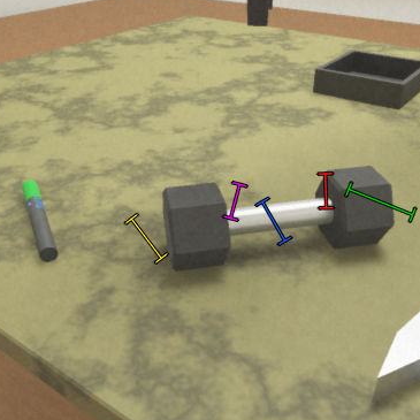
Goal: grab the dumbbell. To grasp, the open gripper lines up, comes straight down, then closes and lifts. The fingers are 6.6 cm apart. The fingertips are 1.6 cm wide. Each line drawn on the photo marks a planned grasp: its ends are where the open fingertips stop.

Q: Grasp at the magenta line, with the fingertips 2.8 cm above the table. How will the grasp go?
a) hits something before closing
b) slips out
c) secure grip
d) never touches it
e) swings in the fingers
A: a
